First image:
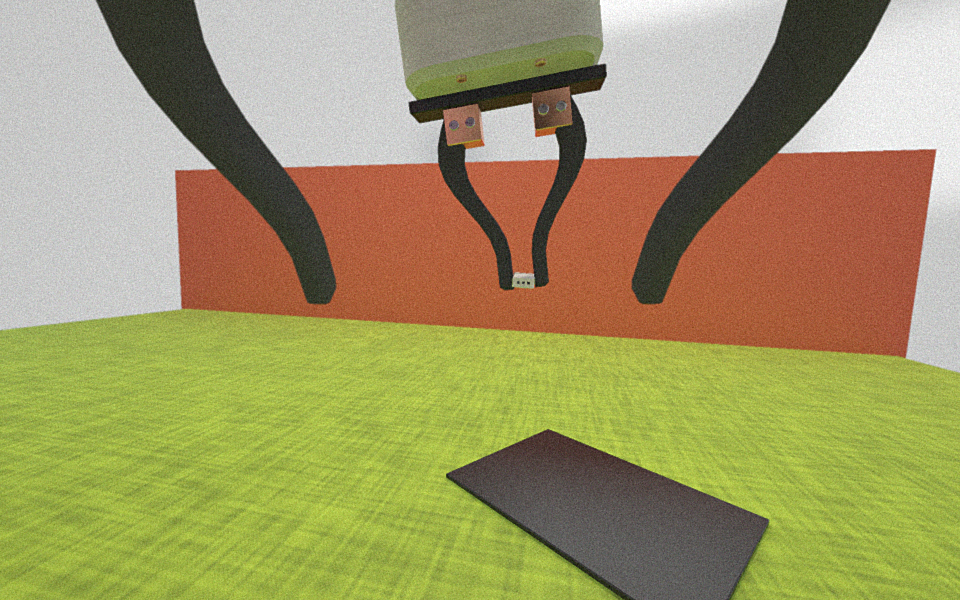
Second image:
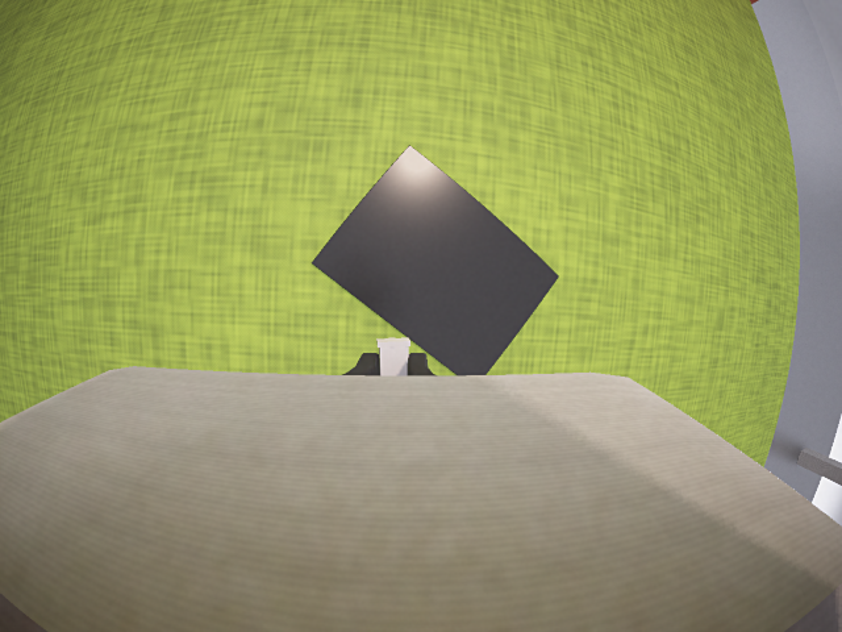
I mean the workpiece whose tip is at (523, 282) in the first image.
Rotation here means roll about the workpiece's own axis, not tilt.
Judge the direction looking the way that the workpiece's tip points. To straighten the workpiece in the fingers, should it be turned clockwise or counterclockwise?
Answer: clockwise
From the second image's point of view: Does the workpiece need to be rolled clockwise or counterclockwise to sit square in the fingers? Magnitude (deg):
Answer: clockwise, 11°
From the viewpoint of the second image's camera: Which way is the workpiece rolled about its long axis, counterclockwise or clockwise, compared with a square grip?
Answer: counterclockwise
